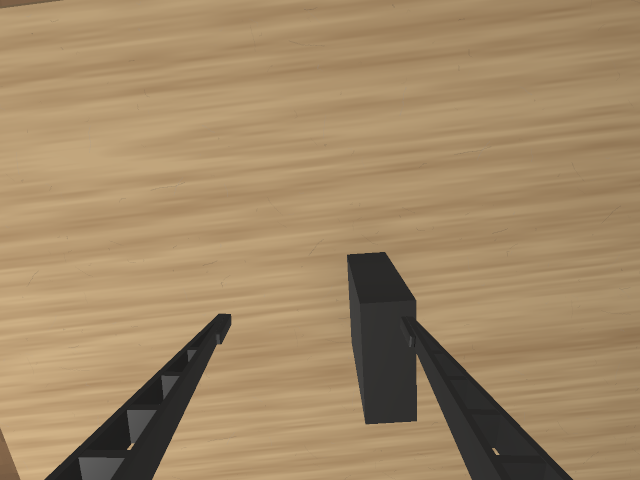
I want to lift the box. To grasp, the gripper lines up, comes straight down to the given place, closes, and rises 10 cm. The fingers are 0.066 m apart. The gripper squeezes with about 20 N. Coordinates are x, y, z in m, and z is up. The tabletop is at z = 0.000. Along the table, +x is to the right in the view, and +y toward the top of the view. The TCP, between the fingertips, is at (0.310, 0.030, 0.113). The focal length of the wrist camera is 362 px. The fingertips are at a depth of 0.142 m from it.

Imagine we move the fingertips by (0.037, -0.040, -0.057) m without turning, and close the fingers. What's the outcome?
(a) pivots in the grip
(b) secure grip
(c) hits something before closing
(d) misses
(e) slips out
b

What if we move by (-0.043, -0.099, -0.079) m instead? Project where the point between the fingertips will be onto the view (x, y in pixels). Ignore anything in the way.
(253, 401)

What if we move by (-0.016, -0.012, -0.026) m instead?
(282, 318)

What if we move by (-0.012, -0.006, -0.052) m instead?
(293, 286)

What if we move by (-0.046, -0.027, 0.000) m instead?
(204, 379)
